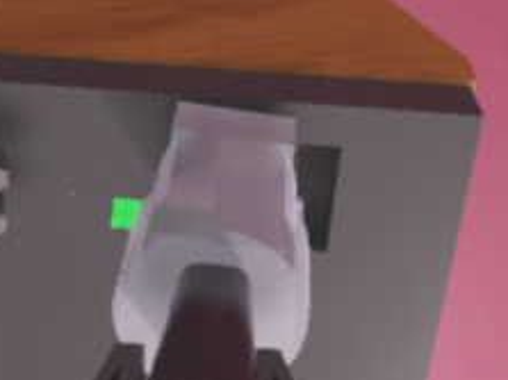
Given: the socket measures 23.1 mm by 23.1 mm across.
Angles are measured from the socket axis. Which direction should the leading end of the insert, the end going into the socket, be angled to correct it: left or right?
left
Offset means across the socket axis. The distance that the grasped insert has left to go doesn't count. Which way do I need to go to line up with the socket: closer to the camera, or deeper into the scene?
Deeper into the scene.
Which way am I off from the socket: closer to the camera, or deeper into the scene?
Closer to the camera.
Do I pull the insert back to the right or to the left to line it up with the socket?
right
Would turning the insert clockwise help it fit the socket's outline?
No.
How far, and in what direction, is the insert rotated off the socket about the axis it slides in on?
3 degrees clockwise
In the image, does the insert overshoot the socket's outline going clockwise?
Yes.
